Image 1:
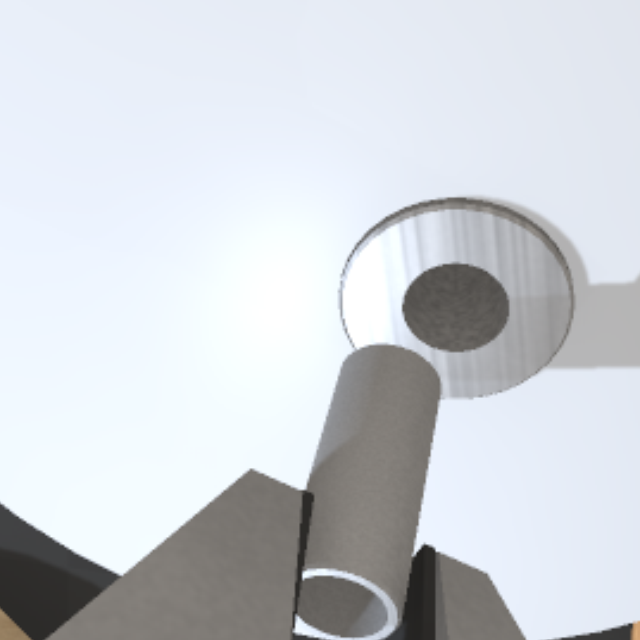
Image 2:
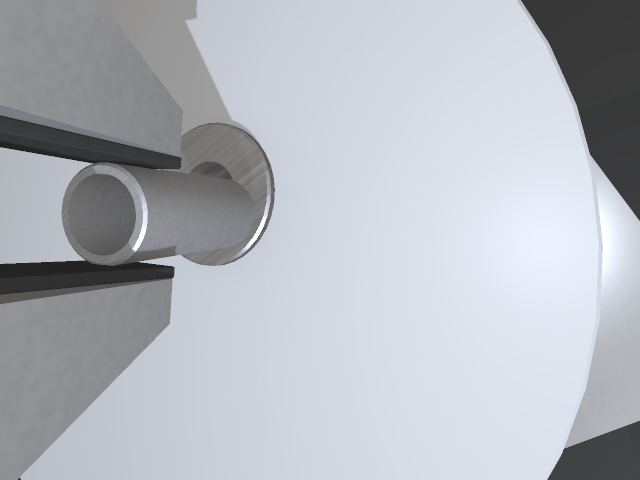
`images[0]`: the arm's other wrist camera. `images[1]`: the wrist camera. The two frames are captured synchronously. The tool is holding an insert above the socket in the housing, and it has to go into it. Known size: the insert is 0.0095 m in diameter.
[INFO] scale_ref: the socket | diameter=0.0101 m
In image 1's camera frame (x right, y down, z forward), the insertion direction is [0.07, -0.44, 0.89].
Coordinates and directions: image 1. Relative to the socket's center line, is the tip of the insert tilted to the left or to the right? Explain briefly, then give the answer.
Tip at (390, 382)
20 mm back along its center line: (346, 572)
If it were straight, that would be at (378, 554)
The difference has a component of 32.8 px to the left
At about 13.31 px/mm, that's 32.8 / 13.31 = 2.5 mm
Its tail end leans asin(2.5 / 20) = 7° that way, so its tip points to the right
Final answer: right

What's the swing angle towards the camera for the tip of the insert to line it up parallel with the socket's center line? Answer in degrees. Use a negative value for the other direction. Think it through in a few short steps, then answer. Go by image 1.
If it were straight, the insert would be seen about 39° from end-on
It's seen about 46° from end-on
Its tail end leans 46 - 39 = 7° further from the camera, so its tip points nearer to the camera
Final answer: -7

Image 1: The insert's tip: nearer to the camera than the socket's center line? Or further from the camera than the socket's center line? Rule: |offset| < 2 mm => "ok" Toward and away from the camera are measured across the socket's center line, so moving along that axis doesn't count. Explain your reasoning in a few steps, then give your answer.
Image 1: tip at (390, 382), socket at (455, 308)
Image 2: tip at (222, 213), socket at (207, 193)
Let g be the gap along the axis, d the offset away from image 1's camera, and s the offset to the right in image 1
s ≈ -5.9 mm
In image 1 it looks 6.6 mm out along the axis: 0.57 g + 0.82 d + 0.04 s = 6.6
In image 2 it looks -2.3 mm out along the axis: 0.63 g - 0.65 d + 0.42 s = -2.3
Solving: g = 5.2 mm, d = 4.7 mm
Final answer: further

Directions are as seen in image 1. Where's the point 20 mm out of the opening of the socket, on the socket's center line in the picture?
(459, 459)

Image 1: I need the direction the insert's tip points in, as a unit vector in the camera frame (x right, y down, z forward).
[0.19, -0.54, 0.82]

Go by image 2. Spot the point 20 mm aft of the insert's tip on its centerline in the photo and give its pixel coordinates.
(123, 214)

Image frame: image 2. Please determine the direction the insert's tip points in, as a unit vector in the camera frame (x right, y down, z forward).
[0.29, -0.05, 0.96]

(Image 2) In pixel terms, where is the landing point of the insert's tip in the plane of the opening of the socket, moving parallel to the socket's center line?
(244, 215)

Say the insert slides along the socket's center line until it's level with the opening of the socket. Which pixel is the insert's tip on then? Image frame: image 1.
(392, 347)

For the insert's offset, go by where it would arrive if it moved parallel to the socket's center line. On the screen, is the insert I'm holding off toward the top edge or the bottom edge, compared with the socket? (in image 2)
bottom

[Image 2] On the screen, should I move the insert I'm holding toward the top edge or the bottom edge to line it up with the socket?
top
